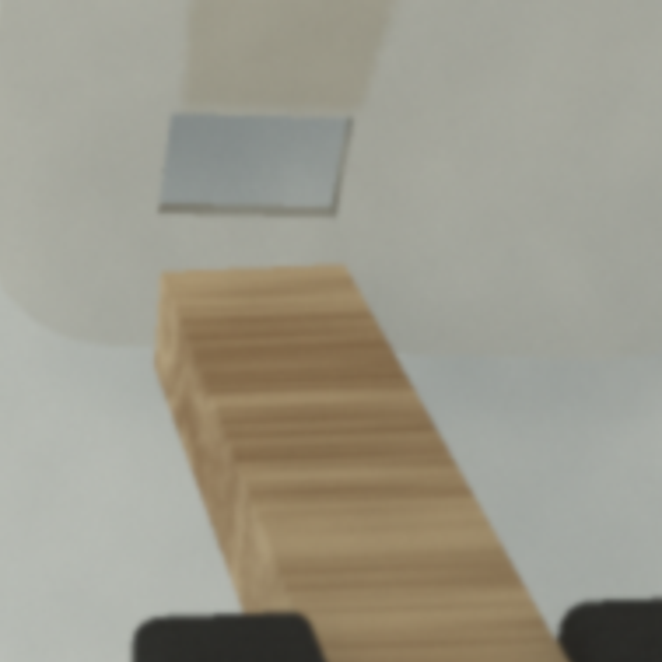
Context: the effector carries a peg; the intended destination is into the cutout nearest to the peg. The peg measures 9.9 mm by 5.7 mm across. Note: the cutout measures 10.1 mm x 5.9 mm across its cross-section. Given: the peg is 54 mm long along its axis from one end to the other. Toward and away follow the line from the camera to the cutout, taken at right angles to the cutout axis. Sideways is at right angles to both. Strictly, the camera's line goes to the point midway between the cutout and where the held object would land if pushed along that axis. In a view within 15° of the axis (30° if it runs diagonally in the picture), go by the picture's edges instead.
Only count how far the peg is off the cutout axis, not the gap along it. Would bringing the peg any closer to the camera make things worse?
No
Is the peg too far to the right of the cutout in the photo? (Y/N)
N
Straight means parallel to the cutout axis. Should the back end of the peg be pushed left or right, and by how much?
Left, 2°
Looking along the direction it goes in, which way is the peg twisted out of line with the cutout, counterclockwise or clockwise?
It's twisted 3° counterclockwise out of line.
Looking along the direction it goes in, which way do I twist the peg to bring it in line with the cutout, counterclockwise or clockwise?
Twist it 3° clockwise.
